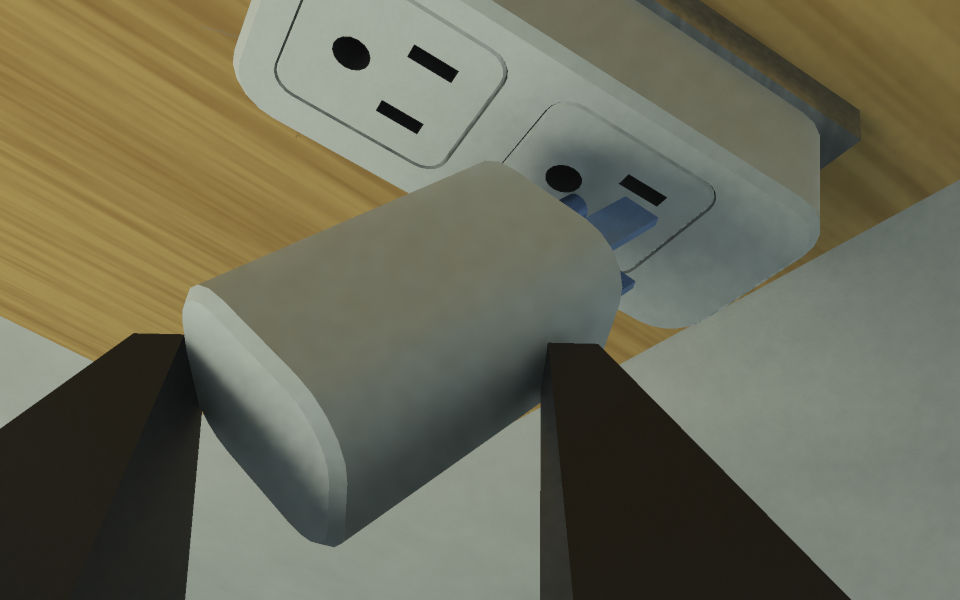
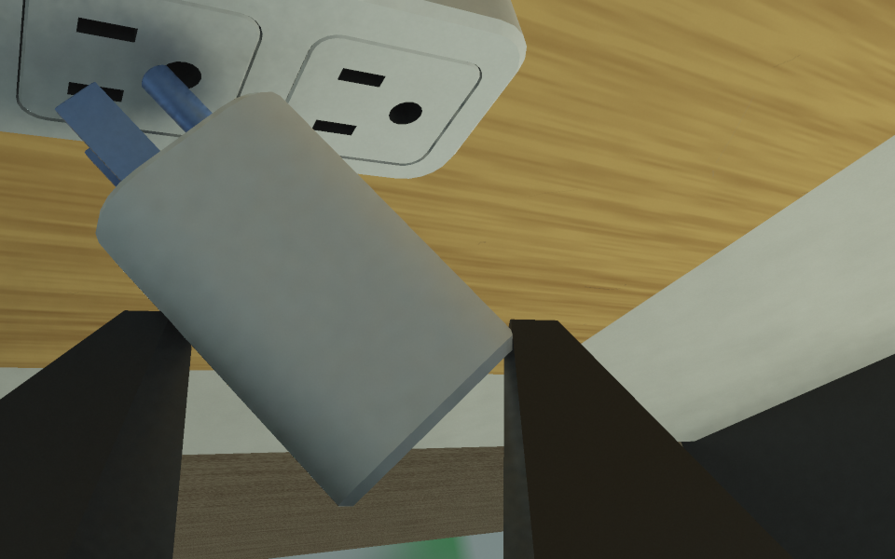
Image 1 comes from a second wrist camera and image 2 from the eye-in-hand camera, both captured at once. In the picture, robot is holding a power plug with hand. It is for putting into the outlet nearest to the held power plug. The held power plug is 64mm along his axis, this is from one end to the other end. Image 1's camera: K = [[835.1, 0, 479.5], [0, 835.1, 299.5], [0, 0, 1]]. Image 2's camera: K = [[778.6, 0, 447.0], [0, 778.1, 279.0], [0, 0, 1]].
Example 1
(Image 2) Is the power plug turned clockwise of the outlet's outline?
No.
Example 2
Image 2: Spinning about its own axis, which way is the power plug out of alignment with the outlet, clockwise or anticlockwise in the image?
It's out anticlockwise.
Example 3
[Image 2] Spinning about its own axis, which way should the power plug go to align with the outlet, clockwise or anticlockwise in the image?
It should go clockwise.
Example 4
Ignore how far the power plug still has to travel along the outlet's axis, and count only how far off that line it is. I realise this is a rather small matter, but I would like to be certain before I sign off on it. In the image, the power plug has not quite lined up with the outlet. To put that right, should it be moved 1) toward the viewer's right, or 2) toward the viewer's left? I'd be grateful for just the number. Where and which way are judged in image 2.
1
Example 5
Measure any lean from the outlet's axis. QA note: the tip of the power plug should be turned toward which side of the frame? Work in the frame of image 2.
Right
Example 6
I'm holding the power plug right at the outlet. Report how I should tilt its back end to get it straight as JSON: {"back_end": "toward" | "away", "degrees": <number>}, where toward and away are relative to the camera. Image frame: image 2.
{"back_end": "toward", "degrees": 3}
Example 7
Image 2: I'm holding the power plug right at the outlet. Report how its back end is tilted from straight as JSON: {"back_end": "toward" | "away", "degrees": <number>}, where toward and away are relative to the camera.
{"back_end": "away", "degrees": 3}
